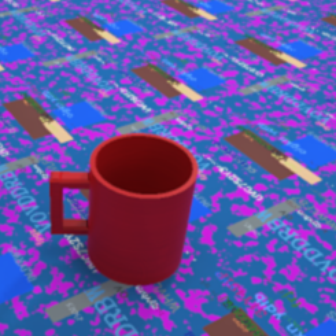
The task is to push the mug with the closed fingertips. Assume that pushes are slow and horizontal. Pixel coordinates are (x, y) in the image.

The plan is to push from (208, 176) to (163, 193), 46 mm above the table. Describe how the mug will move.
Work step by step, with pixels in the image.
In the image, it goes mostly left.
The center of mass is at (129, 214). Projected to the push's height, it's at (130, 204).
The push's line passes through the center of mass.
Pushing left, through the center of mass, slides it with almost no turn.
Answer: It slides along with almost no turn.
